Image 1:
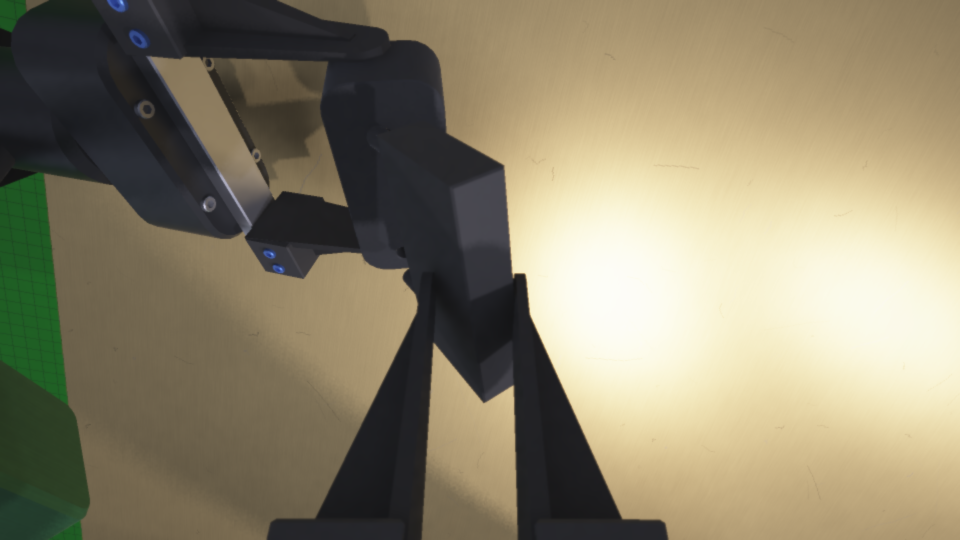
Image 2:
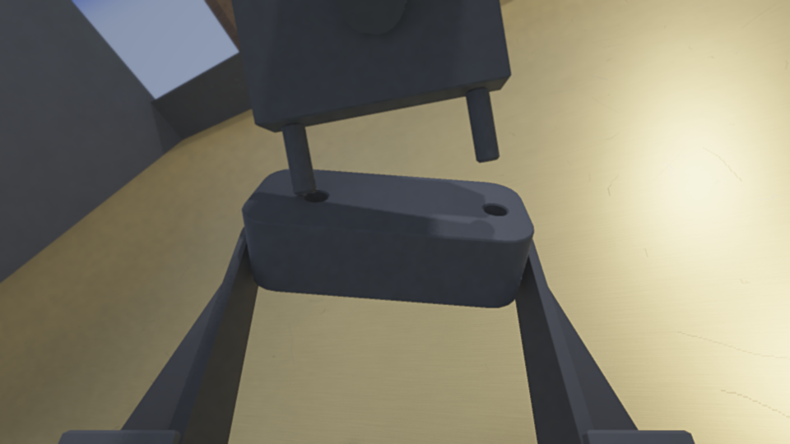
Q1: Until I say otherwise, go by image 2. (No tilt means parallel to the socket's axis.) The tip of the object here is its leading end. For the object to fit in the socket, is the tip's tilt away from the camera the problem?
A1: No
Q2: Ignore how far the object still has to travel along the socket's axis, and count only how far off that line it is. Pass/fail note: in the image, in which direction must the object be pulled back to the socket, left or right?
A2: Right
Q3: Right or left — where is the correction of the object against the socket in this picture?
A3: Right
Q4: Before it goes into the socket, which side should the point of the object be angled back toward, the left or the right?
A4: It should be angled back toward the left.
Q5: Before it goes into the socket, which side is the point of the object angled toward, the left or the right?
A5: It's angled toward the right.
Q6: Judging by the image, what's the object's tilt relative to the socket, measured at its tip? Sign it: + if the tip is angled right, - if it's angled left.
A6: 14°
